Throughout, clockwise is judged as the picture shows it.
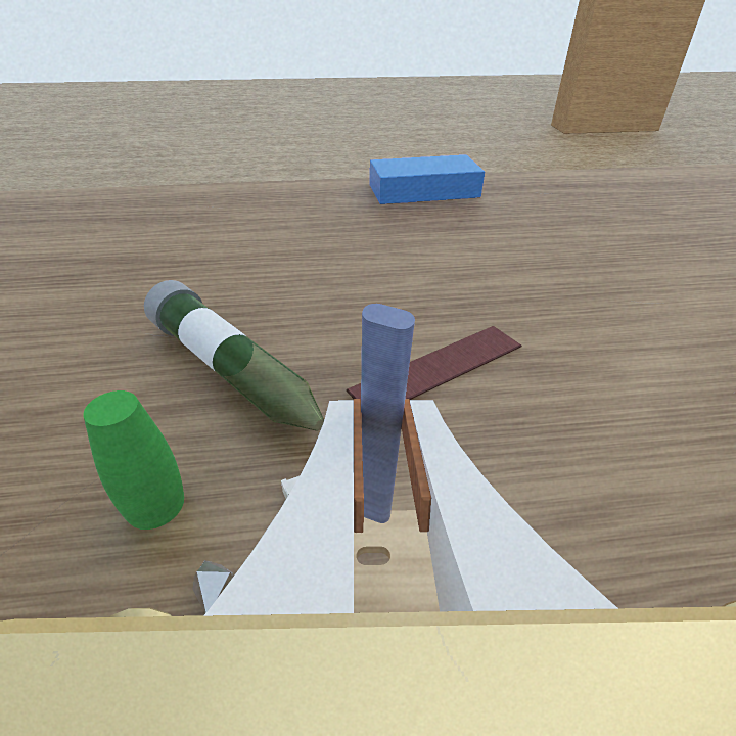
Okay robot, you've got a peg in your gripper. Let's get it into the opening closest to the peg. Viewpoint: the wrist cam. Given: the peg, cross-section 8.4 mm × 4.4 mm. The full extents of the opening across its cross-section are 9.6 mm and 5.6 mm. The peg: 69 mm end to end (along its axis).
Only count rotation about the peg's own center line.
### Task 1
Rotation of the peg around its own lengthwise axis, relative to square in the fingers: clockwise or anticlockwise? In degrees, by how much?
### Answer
Clockwise, 22 degrees
